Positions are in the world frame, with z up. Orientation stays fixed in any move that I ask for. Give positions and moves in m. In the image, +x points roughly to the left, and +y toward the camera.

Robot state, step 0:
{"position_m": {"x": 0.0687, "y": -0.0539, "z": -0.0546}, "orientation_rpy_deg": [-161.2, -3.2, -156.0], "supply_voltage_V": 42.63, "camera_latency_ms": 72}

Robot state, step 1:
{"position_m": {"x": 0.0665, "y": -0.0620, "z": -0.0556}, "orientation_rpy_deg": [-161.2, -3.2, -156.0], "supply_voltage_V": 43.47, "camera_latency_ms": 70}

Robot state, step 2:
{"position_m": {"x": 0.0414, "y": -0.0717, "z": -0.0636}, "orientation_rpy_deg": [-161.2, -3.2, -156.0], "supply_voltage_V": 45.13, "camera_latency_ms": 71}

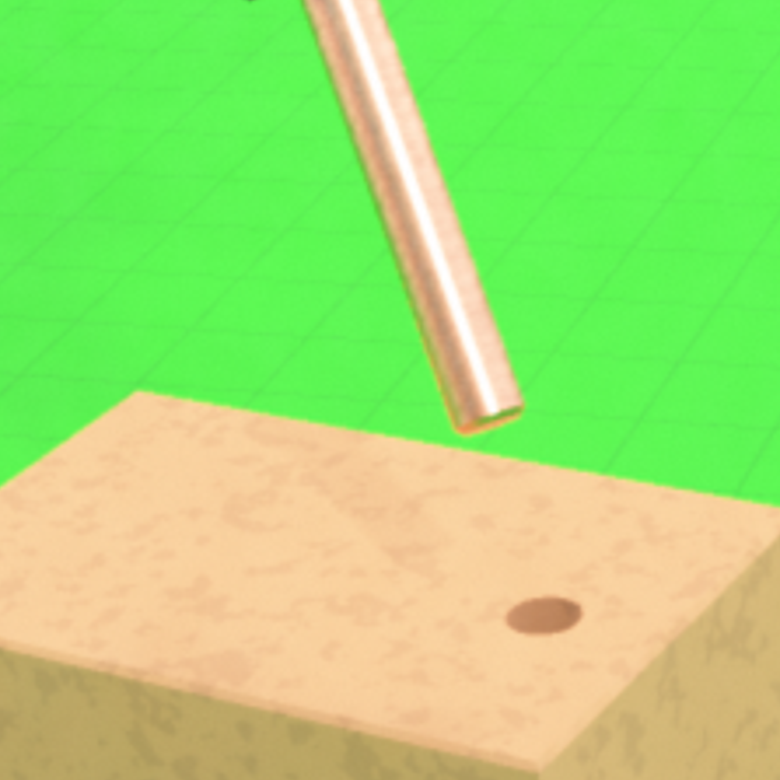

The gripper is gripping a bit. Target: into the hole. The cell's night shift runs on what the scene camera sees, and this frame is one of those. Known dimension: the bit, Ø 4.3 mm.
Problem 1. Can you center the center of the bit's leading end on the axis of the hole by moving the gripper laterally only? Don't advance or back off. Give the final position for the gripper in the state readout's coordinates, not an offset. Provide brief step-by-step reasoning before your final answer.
Now at {"x": 0.0414, "y": -0.0717, "z": -0.0636}
Move by {"x": -0.0016, "y": -0.0054, "z": 0.0000}
x: 0.0414 - 0.0016 = 0.0398
y: -0.0717 - 0.0054 = -0.0771
z: -0.0636 + 0.0000 = -0.0636
Final answer: {"x": 0.0398, "y": -0.0771, "z": -0.0636}
